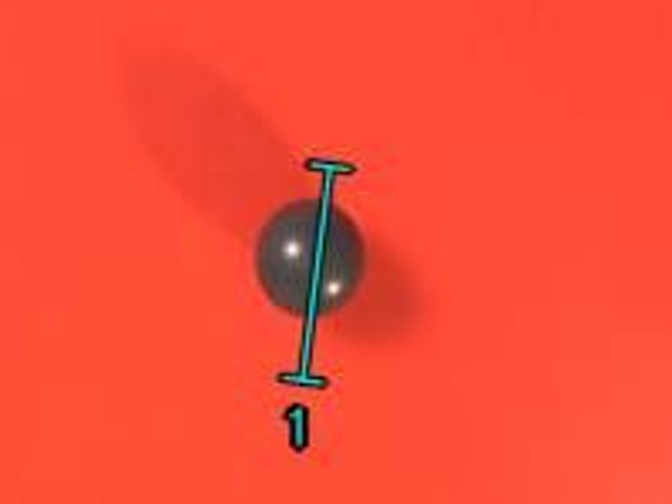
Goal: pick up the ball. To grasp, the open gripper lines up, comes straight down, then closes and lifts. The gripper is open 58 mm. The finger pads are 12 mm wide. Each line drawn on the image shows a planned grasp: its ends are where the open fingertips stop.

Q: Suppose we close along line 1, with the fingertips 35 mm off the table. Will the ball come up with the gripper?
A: No
